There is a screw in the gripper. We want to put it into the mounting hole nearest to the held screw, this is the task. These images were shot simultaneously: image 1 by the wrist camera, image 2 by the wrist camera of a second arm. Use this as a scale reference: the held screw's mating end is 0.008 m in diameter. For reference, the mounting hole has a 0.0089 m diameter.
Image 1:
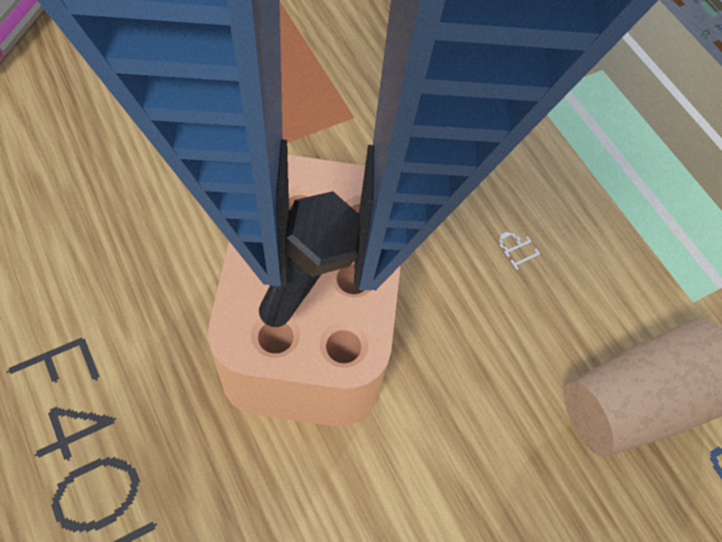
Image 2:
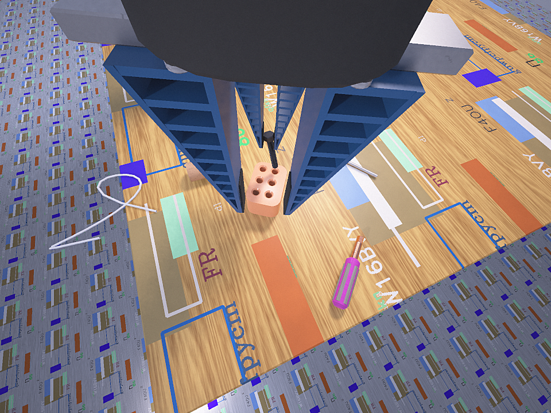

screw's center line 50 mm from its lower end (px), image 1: [325, 229]
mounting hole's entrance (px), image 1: [275, 334]
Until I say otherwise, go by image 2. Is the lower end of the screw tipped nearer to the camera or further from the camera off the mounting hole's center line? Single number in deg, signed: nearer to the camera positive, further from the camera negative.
7
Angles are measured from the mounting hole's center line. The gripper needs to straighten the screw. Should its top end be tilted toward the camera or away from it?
toward
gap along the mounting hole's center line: 11.5 mm
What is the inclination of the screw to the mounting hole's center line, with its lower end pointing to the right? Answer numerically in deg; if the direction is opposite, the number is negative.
12
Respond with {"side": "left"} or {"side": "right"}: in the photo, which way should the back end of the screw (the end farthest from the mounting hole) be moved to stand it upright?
{"side": "right"}
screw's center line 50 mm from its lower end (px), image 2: [268, 135]
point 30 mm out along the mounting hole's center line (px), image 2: [276, 156]
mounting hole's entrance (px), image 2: [275, 171]
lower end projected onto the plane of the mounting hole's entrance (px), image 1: [276, 330]
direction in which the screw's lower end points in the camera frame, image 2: [0.15, 0.55, 0.82]
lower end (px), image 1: [274, 311]
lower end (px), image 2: [275, 166]
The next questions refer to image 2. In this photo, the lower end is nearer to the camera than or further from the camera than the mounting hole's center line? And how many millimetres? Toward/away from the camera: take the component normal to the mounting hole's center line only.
nearer, 1.0 mm
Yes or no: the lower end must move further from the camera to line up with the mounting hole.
yes
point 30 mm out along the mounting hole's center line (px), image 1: [270, 281]
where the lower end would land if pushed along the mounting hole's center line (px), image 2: [274, 171]
